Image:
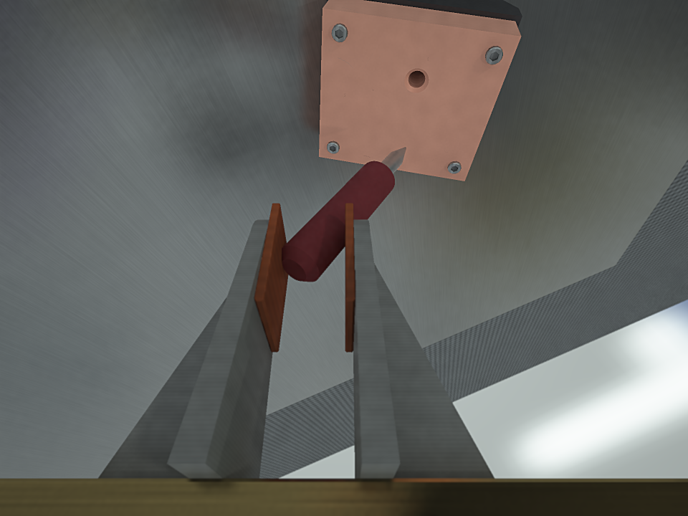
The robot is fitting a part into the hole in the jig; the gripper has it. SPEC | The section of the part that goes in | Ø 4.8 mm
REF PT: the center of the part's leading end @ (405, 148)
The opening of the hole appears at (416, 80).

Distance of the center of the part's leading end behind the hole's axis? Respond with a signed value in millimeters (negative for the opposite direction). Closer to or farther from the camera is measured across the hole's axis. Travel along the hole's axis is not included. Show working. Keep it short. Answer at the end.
Leading end at (405, 148), hole at (416, 80)
Gap along the axis ≈ 19.0 mm
Pushed straight in, it lands at (409, 117)
Its miss has a component of 37.2 px away from the viewer
Scale that way ≈ 3.04 px/mm
Offset = 37.2 / 3.04 = 12.2 mm
Answer: +12.2
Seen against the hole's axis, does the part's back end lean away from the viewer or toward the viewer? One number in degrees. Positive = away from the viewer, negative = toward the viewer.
-2
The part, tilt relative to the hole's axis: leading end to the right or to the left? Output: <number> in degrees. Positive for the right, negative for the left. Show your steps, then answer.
Leading end at (405, 148)
50 mm back along its center line: (314, 248)
If it were straight, that would be at (389, 272)
The difference has a component of 78.0 px to the left
At about 4.5 px/mm, that's 78.0 / 4.5 = 17.3 mm
Its back end leans asin(17.3 / 50) = 20° that way, so its leading end points to the right
Answer: +20
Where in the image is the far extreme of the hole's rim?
(415, 89)
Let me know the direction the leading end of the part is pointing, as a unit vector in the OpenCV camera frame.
[0.51, -0.63, 0.59]
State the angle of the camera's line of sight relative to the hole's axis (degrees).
22
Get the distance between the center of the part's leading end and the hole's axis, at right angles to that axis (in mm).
12.3
